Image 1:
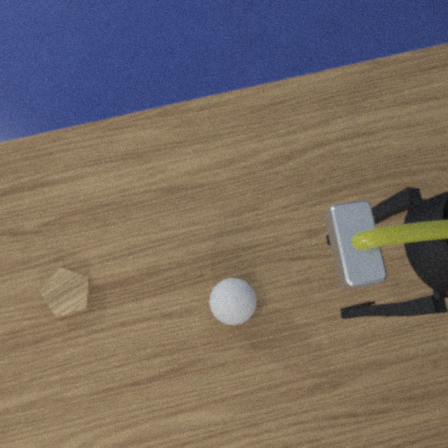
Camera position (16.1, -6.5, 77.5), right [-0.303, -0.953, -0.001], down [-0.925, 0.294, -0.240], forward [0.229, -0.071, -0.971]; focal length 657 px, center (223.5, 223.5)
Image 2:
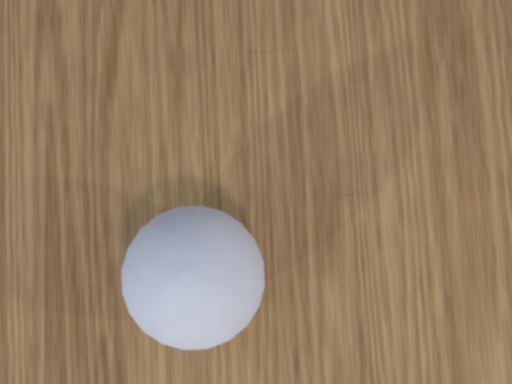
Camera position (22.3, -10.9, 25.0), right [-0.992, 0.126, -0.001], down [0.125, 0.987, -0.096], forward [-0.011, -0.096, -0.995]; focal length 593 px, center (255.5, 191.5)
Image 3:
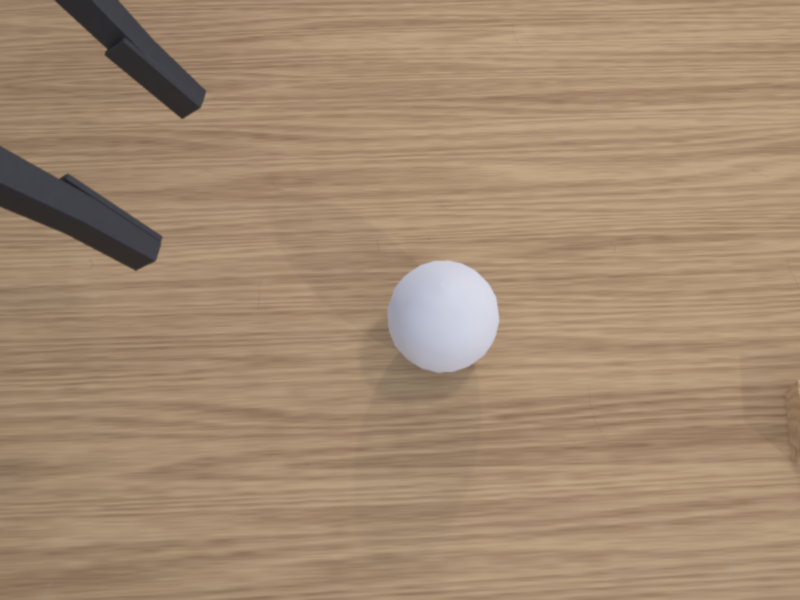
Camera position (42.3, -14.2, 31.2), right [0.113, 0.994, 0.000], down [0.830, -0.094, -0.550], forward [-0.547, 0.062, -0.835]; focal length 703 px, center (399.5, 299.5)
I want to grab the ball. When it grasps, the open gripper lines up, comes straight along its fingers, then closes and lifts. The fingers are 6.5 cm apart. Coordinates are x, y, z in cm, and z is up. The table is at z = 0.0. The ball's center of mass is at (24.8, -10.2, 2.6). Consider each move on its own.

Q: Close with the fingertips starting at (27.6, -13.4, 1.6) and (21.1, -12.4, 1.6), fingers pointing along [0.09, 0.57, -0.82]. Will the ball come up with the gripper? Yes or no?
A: No

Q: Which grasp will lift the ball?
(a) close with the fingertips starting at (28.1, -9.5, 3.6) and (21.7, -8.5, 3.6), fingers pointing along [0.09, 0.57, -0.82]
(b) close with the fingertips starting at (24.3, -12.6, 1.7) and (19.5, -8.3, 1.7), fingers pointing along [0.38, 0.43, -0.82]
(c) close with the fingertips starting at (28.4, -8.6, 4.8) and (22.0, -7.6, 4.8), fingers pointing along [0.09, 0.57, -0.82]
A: (a)

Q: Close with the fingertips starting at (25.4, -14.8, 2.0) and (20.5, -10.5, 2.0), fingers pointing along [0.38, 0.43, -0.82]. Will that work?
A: No.

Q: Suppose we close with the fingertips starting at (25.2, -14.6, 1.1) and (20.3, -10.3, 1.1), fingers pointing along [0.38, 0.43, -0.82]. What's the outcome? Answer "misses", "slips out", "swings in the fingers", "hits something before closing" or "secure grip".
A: misses

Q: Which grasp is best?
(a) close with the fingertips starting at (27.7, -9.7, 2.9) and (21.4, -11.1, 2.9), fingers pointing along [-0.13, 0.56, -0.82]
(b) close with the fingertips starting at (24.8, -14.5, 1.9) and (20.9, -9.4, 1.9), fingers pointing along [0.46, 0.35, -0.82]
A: (a)

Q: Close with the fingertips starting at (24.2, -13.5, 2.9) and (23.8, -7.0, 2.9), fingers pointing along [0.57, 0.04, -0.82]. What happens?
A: It's held firmly, and lifts cleanly.

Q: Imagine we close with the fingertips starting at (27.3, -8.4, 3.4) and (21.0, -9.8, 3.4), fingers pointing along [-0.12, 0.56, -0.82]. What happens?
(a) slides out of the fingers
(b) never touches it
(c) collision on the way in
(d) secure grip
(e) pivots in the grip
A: d

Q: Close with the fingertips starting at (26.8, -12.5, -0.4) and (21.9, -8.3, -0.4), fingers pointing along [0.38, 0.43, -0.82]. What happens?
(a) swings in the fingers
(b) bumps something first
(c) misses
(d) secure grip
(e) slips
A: b
